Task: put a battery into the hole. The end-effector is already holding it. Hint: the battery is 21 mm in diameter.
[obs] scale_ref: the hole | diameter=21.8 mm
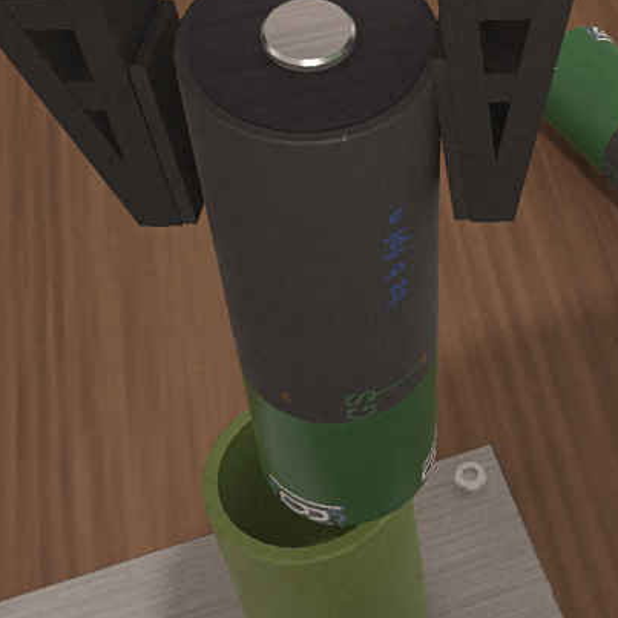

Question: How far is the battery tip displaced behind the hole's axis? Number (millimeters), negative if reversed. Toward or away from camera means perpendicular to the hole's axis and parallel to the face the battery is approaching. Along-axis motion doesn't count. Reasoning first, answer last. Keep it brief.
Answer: Tip at [349, 445], hole at [304, 470]
Gap along the axis ≈ 9.5 mm
Pushed straight in, it lands at [357, 486]
Its miss has a component of 28.5 px toward the viewer
Scale that way ≈ 6.77 px/mm
Offset = 28.5 / 6.77 = 4.2 mm
Answer: -4.2

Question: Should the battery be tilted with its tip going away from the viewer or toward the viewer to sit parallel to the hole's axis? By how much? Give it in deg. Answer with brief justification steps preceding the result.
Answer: If it were straight, the battery would be seen about 33° from end-on
It's seen about 27° from end-on
Its tail end leans 33 - 27 = 6° toward the viewer, so its tip points away from the viewer
Answer: toward, 6 degrees

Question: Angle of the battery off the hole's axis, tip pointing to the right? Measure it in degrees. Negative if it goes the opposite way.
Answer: -2

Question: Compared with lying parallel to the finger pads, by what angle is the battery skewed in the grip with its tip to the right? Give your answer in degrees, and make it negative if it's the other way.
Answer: -8

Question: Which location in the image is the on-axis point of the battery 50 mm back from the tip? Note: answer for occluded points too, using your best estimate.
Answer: [324, 193]

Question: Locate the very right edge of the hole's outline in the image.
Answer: [388, 448]

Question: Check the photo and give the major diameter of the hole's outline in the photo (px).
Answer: 176 px

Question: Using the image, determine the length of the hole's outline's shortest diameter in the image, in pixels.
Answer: 145 px

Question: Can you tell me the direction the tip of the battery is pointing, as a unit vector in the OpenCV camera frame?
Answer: [-0.10, 0.58, 0.81]

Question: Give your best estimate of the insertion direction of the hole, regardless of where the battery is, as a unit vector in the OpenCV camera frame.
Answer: [-0.02, 0.65, 0.76]

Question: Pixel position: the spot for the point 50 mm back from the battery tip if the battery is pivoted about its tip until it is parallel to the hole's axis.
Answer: [290, 157]
